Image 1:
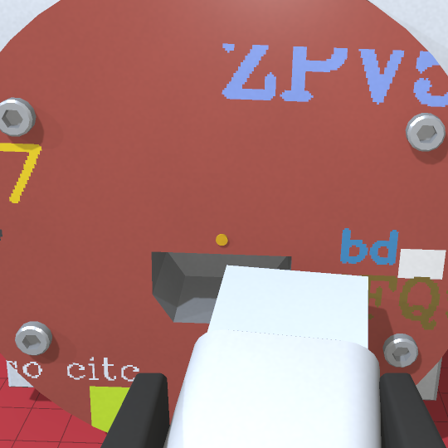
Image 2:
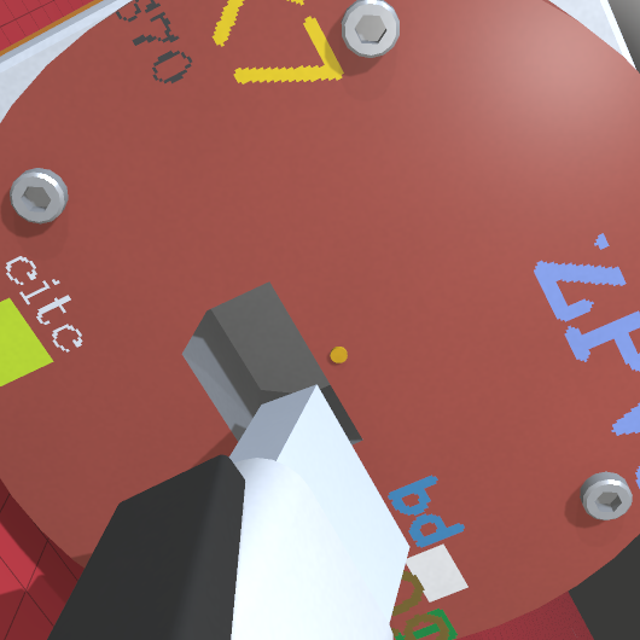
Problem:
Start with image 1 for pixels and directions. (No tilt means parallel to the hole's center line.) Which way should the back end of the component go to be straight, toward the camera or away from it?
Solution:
Toward the camera, by 13°.

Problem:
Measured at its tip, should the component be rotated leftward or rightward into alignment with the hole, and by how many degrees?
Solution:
Leftward, 7°

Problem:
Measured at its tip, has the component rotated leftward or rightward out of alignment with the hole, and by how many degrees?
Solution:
Rightward, 7°

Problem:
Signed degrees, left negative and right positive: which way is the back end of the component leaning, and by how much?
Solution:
-7°

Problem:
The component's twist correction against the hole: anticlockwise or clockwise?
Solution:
The twist correction is clockwise.

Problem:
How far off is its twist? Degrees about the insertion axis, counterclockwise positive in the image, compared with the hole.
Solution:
+2

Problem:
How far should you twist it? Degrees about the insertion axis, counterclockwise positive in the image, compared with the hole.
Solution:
-2

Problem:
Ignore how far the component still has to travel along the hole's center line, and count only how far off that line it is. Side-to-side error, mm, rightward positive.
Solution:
13.0 mm

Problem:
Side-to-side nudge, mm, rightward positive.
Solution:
-13.0 mm
